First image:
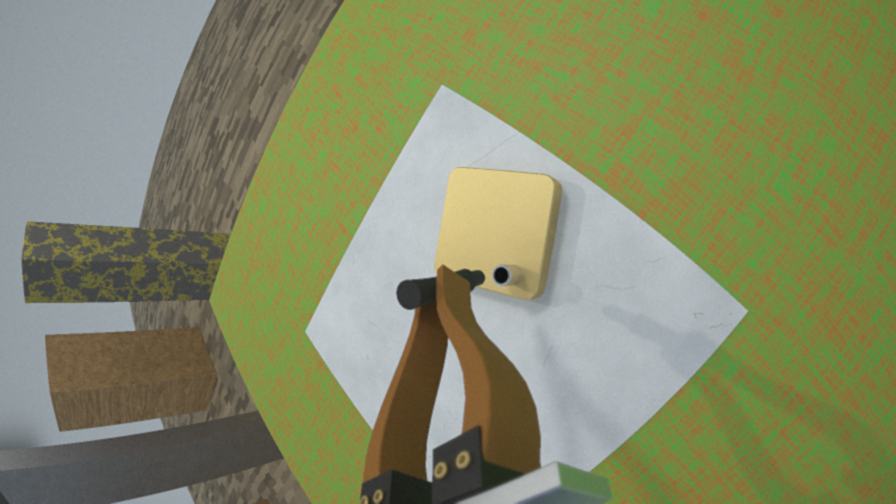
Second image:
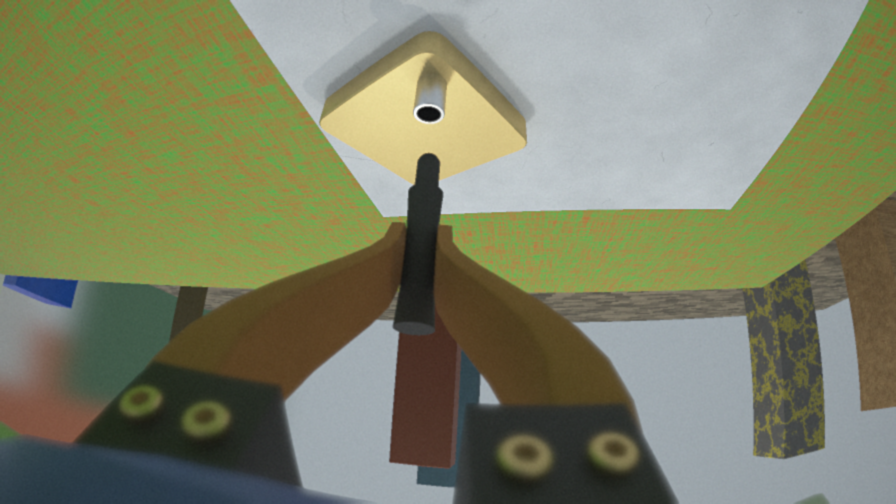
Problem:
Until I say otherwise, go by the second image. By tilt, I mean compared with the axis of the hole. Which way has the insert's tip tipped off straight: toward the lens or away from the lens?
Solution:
Away from the lens, by 7°.
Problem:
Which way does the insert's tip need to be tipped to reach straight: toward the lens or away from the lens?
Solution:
Toward the lens, by 7°.
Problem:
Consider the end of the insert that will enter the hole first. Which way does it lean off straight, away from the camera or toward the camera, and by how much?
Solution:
Away from the camera, 7°
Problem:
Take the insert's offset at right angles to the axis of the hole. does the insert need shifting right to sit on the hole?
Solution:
no
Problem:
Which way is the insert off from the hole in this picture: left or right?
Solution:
right
